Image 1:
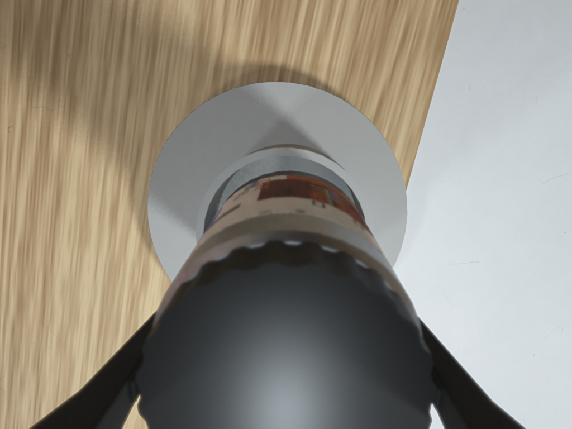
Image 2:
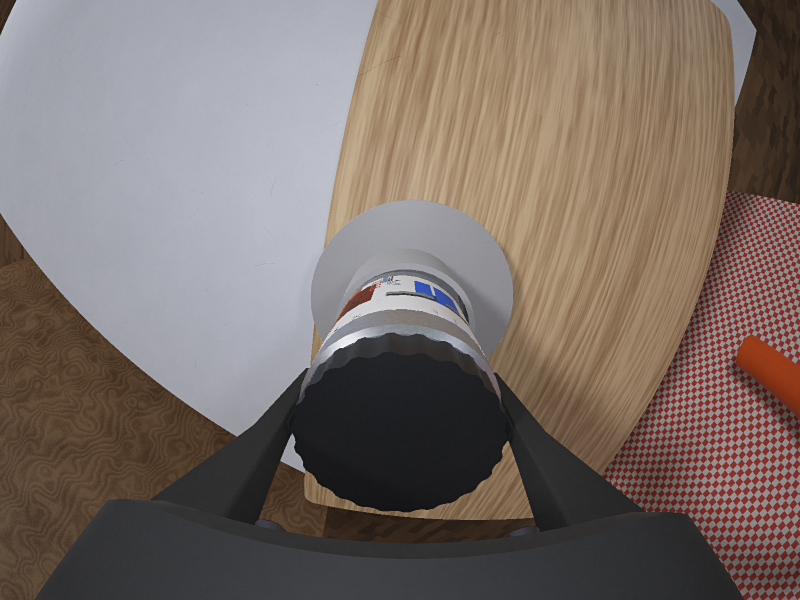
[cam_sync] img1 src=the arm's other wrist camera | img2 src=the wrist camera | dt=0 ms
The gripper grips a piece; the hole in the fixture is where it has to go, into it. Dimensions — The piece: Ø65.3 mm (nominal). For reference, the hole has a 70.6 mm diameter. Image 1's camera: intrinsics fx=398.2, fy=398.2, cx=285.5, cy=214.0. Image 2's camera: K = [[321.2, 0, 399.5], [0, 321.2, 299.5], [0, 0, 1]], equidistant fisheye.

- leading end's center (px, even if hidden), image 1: x=288, y=246
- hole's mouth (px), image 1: x=284, y=238
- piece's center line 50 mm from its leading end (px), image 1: x=287, y=305
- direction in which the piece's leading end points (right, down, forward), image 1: [0.01, -0.28, 0.96]
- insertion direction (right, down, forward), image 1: [0.03, -0.21, 0.98]
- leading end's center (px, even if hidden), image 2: x=402, y=331
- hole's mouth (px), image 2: x=405, y=332
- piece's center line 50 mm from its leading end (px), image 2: x=400, y=379
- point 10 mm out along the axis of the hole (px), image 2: x=405, y=340
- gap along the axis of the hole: 3.9 mm
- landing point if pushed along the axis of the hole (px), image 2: x=401, y=328
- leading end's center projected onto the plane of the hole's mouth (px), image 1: x=288, y=243
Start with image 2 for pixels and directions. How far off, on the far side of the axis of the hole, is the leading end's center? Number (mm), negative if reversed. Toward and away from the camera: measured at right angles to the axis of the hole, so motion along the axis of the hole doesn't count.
-2.5
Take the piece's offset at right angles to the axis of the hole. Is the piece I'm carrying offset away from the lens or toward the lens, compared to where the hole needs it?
It's offset toward the lens.
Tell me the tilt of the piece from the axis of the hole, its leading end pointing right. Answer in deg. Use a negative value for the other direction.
1
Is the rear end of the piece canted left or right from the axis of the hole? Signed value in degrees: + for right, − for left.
-1
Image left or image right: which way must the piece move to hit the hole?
Image right
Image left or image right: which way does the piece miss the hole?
Image left
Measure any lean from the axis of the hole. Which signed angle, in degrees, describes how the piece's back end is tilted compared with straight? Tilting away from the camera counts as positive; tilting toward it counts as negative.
-4°
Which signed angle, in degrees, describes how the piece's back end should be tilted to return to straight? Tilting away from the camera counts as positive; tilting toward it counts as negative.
+4°
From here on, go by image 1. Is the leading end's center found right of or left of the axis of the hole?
right
